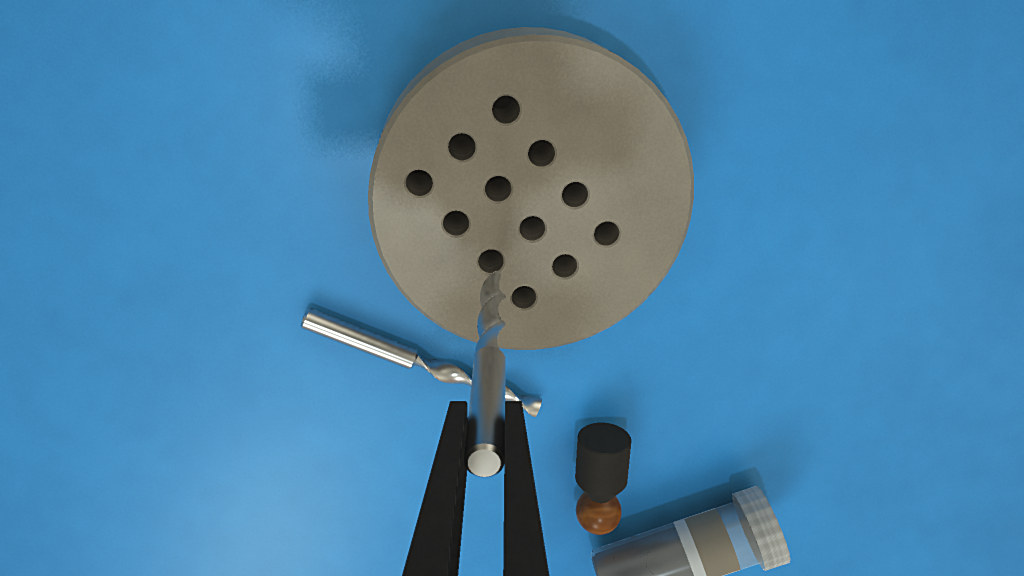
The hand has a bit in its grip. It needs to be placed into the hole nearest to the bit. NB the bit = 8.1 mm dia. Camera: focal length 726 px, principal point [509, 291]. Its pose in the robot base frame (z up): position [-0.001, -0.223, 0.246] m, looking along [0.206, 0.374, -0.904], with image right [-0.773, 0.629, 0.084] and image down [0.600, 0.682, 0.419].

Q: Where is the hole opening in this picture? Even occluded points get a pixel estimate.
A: [491, 261]

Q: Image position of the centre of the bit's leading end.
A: [493, 281]

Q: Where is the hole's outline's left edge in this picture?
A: [478, 263]

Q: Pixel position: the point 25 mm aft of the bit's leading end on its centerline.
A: [492, 312]

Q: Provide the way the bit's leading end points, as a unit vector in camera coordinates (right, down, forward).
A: [0.00, -0.38, 0.93]

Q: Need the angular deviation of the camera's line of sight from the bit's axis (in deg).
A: 21°

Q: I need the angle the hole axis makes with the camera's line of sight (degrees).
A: 23°

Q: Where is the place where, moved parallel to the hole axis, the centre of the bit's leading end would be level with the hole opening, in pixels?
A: [492, 271]

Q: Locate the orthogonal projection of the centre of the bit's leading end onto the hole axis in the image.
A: [492, 271]

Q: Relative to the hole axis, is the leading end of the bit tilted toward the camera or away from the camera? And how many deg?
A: away, 3°

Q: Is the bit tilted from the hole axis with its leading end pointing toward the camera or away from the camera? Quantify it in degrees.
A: away, 3°

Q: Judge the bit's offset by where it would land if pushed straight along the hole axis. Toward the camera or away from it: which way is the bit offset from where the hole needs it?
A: Away

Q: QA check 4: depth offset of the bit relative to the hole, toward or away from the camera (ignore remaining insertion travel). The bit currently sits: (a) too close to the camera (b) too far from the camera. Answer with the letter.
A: b

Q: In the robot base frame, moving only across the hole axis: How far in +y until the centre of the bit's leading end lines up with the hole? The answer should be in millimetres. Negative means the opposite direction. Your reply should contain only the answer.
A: -3.1

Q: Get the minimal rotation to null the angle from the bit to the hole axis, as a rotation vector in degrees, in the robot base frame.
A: [-5, -2, 0]

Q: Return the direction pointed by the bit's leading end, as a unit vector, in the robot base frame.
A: [-0.04, 0.09, -1.00]

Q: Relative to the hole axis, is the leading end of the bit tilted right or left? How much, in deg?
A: right, 4°

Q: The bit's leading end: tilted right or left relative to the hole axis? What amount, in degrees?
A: right, 4°

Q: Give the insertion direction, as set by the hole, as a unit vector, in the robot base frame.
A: [0.00, 0.00, -1.00]

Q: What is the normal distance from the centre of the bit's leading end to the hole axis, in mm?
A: 3.6 mm
